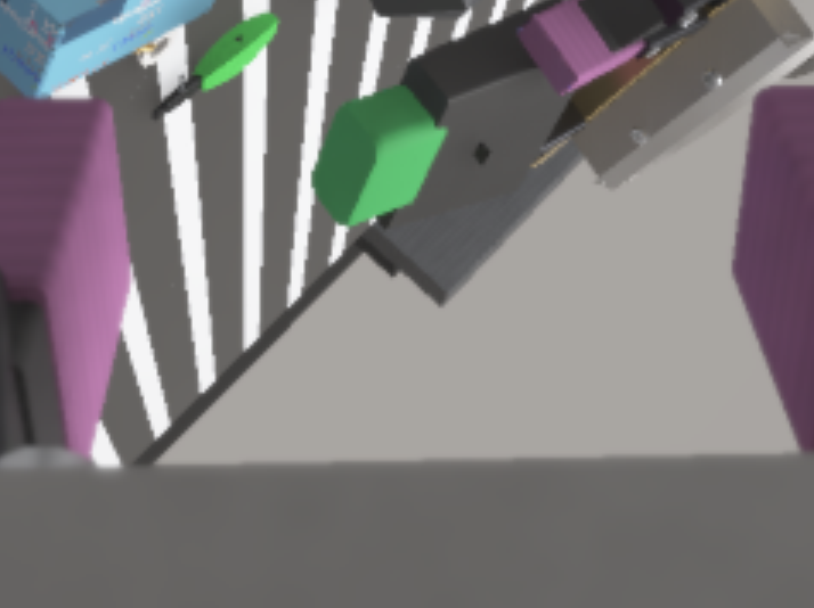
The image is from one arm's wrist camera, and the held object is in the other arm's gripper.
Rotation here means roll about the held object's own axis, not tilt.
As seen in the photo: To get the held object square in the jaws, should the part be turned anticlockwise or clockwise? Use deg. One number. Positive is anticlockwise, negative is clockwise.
-15
